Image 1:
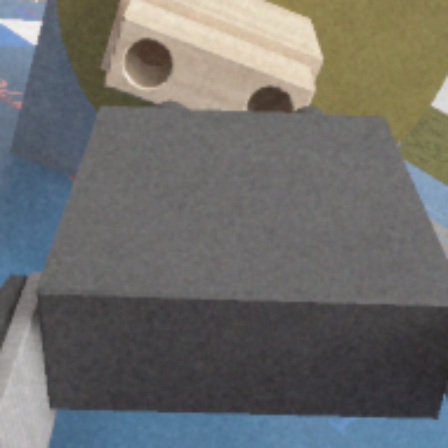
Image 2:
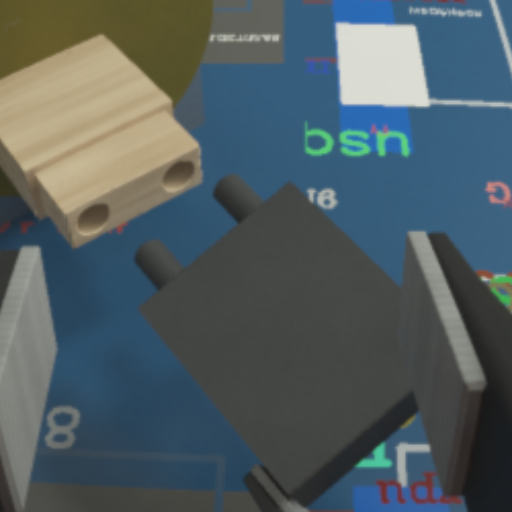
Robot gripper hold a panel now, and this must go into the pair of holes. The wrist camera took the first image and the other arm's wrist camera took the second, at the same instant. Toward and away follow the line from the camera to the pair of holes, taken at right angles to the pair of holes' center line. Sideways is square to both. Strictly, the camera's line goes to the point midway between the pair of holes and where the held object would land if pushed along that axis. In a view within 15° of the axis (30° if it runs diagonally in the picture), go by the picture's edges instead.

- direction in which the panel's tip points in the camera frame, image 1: [-0.01, -0.57, 0.82]
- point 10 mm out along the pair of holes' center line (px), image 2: (160, 224)
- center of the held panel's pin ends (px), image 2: (186, 218)
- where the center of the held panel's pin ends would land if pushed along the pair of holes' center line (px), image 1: (239, 102)
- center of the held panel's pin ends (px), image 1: (239, 123)
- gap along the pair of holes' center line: 11.5 mm
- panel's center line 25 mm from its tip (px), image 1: (242, 190)
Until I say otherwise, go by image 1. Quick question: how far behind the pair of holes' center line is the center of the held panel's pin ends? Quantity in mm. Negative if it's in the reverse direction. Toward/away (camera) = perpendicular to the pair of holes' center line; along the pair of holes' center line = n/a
2.2
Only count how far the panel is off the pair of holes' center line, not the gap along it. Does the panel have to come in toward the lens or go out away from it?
in
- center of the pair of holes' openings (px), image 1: (209, 87)
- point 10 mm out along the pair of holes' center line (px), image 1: (207, 105)
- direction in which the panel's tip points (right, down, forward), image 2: [-0.57, -0.66, 0.49]
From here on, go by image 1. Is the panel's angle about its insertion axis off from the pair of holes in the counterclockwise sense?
Yes.
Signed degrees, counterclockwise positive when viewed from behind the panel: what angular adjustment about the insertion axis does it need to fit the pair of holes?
-18
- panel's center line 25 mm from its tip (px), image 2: (255, 293)
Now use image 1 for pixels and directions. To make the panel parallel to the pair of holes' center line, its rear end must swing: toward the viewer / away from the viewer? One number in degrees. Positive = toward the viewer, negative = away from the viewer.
2
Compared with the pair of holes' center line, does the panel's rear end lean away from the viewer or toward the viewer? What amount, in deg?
away, 2 deg
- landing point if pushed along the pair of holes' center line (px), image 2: (158, 187)
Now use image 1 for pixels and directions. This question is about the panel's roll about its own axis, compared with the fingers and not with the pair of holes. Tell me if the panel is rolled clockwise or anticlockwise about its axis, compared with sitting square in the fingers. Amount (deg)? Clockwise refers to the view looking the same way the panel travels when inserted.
clockwise, 5 deg
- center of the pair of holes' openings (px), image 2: (136, 197)
